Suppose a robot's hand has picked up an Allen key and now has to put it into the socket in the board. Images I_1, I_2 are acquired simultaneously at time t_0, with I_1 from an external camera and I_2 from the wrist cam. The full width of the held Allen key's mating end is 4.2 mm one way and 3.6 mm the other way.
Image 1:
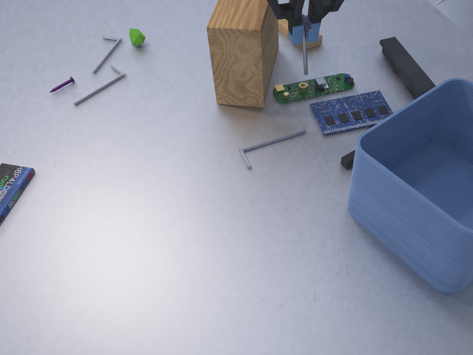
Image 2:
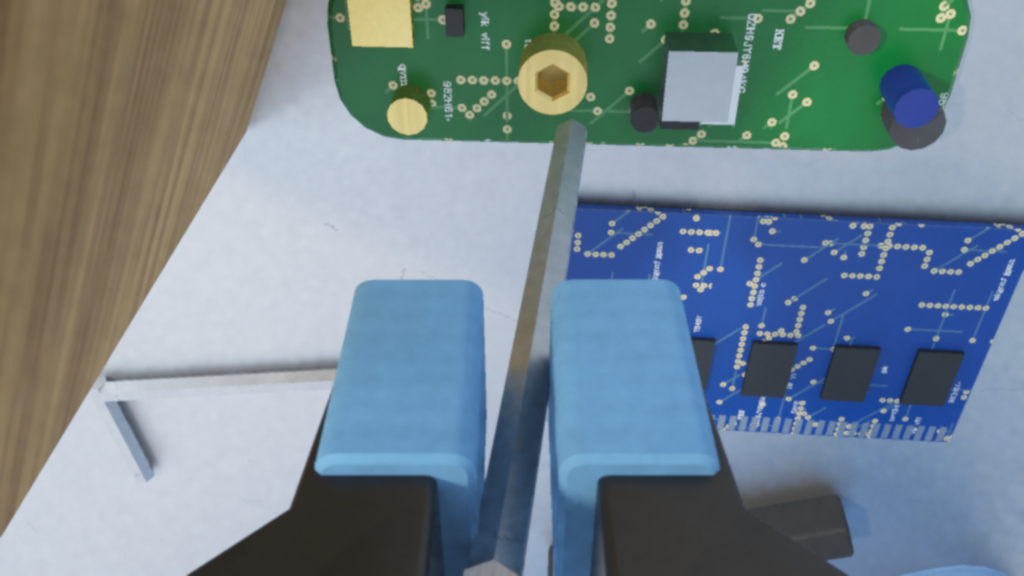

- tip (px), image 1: (306, 74)
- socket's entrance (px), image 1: (303, 85)
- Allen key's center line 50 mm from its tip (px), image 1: (303, 33)
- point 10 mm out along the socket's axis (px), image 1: (303, 77)
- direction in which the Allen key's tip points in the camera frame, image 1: [0.15, 0.64, 0.76]
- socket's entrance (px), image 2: (552, 82)
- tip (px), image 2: (571, 133)
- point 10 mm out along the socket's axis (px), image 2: (550, 116)
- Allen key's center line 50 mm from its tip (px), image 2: (522, 416)
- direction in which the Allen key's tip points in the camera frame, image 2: [0.13, -0.60, 0.79]
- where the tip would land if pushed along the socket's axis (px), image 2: (572, 85)
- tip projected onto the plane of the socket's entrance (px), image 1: (305, 84)

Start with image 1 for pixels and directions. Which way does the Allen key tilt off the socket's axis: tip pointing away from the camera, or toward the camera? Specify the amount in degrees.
away, 1°

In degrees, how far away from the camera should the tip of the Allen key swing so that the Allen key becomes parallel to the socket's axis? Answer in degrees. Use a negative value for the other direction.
-1

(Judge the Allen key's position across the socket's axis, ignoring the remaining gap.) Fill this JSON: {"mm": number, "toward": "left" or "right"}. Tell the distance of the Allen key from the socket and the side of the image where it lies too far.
{"mm": 2.7, "toward": "right"}

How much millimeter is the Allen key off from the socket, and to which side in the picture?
2.7 mm to the right

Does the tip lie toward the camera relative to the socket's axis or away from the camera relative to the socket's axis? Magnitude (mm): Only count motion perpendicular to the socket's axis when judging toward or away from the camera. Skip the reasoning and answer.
away, 0.6 mm

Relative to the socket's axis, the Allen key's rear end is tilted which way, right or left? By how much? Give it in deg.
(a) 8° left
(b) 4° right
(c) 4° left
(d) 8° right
c

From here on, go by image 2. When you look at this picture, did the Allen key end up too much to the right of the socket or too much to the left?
right
